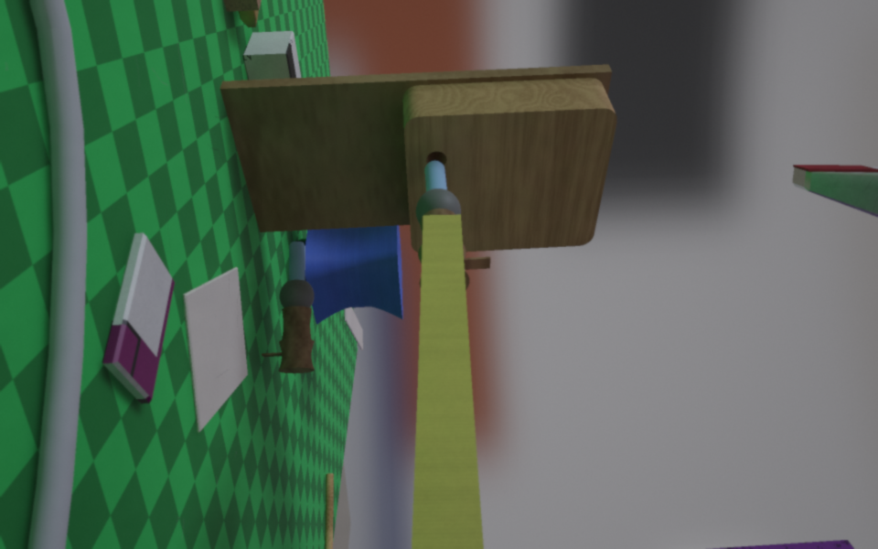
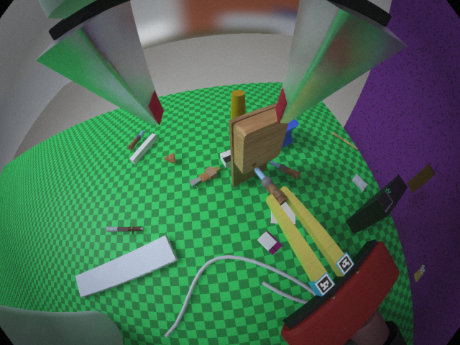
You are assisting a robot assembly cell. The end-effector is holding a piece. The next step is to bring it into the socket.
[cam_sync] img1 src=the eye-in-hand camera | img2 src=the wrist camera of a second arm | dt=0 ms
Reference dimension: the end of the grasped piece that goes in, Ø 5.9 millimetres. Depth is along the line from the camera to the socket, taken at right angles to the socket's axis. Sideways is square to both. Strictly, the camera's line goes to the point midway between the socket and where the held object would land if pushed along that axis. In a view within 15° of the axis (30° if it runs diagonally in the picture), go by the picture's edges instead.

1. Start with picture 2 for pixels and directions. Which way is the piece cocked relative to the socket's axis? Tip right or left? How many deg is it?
0°
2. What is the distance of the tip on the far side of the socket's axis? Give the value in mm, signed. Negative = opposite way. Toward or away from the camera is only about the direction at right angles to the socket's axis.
0.4
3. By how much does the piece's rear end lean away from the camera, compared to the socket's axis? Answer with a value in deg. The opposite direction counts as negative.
0
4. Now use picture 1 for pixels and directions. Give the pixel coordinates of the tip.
(434, 167)
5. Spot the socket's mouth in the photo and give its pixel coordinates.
(436, 159)
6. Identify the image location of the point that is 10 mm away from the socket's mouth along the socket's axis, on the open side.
(438, 180)
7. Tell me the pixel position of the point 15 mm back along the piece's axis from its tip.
(437, 199)
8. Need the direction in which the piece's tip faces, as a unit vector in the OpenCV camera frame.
[-0.06, -0.71, 0.70]
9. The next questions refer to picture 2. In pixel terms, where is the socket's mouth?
(254, 164)
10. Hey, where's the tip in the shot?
(256, 168)
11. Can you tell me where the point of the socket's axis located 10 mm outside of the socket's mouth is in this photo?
(259, 171)
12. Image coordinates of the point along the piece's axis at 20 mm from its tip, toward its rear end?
(266, 182)
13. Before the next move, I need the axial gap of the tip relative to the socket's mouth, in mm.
4.9
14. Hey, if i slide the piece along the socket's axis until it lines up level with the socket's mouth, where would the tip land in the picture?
(253, 165)
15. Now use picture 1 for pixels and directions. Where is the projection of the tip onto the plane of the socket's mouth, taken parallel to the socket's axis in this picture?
(433, 157)
